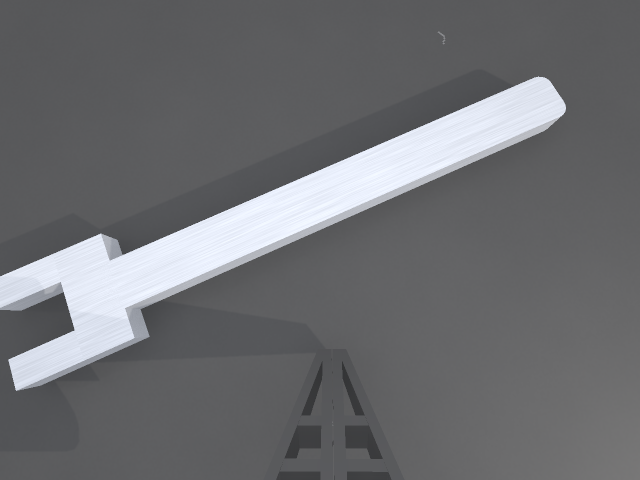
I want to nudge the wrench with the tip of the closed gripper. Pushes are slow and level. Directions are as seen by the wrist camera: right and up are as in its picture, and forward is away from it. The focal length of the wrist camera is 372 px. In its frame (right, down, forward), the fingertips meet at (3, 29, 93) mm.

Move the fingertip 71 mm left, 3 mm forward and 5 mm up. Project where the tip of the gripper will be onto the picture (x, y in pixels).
(58, 333)

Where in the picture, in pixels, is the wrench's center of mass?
(269, 222)

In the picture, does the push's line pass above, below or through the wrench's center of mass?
Below it

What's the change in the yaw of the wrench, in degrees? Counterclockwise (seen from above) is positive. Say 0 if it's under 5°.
-8

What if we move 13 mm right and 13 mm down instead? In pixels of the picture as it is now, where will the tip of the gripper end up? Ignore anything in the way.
(385, 408)
